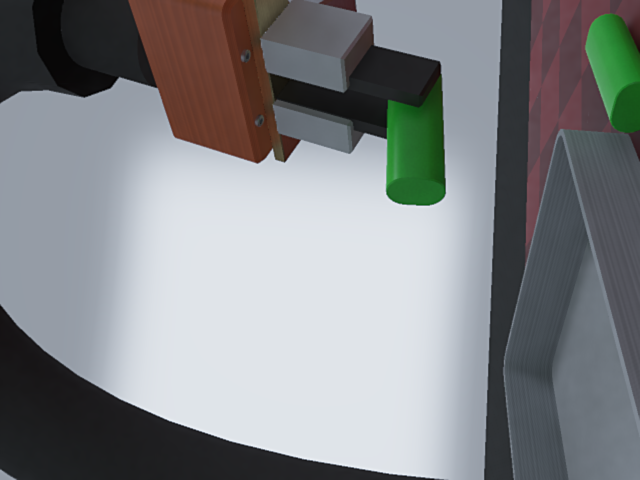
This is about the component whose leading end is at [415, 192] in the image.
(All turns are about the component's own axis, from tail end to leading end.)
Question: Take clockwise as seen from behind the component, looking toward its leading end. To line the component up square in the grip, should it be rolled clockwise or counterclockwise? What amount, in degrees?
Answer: 6 degrees clockwise

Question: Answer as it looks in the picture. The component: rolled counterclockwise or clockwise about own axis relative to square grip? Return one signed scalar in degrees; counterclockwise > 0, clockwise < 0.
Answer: -6
